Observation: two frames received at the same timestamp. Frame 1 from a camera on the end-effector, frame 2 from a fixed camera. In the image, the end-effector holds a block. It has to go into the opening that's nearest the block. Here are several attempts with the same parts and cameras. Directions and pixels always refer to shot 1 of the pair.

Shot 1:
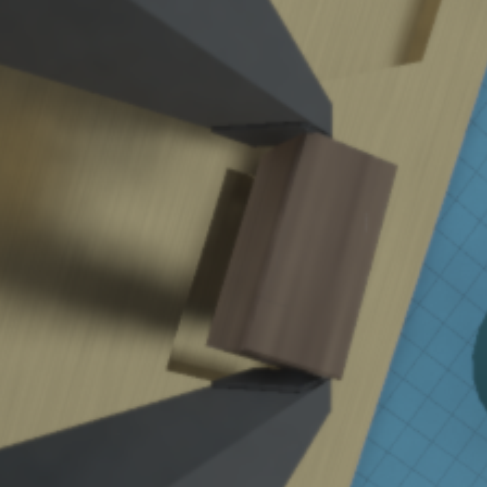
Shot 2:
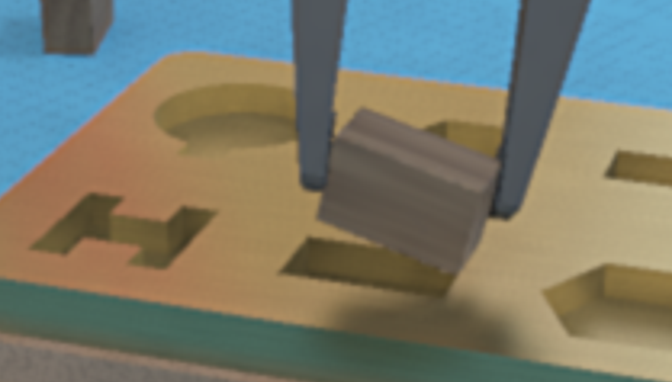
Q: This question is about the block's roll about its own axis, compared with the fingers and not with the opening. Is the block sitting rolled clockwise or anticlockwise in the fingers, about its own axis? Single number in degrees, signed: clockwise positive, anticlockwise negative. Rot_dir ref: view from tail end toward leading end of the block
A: +18

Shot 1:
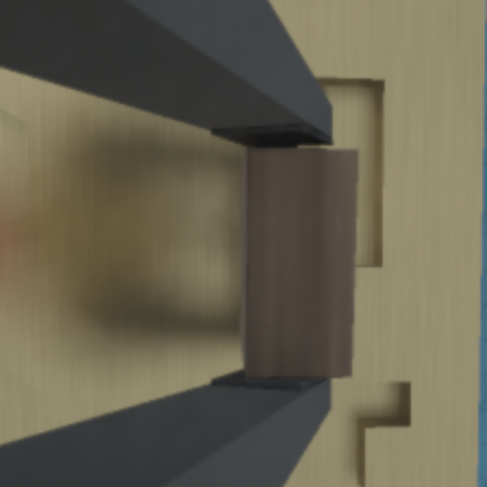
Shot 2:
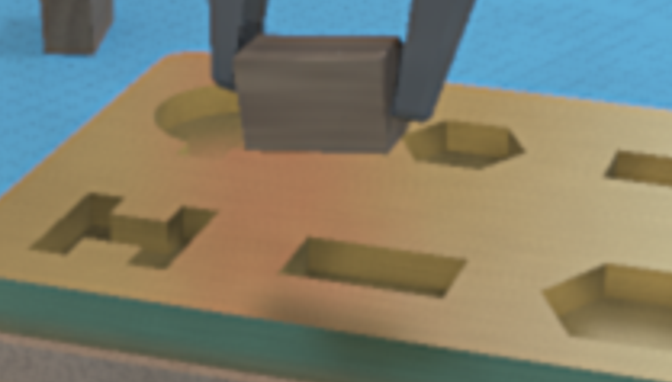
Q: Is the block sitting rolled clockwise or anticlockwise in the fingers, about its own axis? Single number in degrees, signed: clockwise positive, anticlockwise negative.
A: 0

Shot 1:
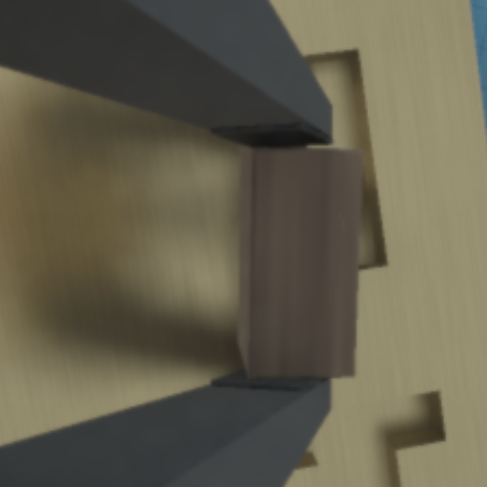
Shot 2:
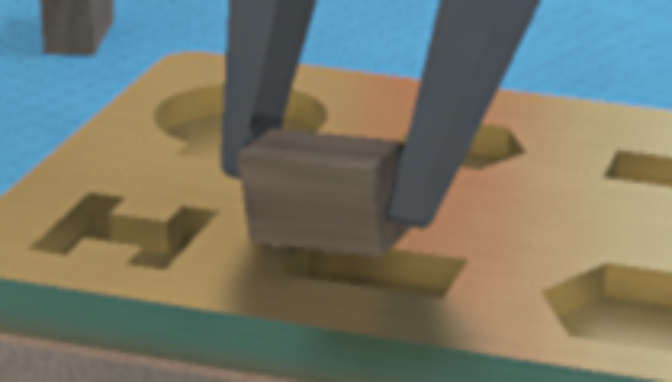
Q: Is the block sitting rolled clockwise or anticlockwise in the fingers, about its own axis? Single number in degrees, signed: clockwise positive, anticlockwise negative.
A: 0
